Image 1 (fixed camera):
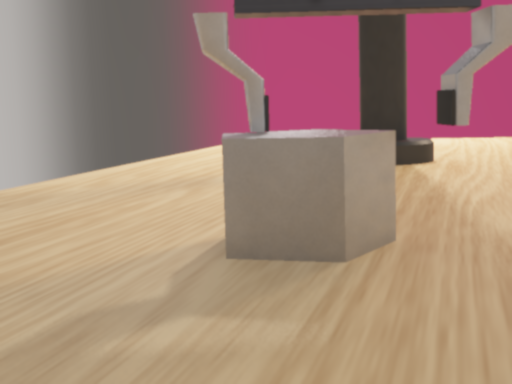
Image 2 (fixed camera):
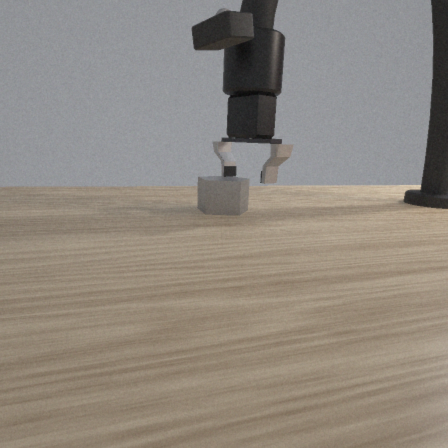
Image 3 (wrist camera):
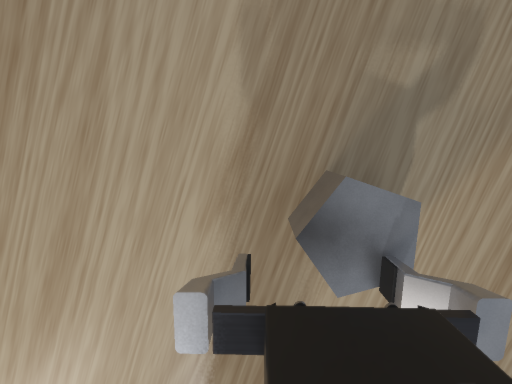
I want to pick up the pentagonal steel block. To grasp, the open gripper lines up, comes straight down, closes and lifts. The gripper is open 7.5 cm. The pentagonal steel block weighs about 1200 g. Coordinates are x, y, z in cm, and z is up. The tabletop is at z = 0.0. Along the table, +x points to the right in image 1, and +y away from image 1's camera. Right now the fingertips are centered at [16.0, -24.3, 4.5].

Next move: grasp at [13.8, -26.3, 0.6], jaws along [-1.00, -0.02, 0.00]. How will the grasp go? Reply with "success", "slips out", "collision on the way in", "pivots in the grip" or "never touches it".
success
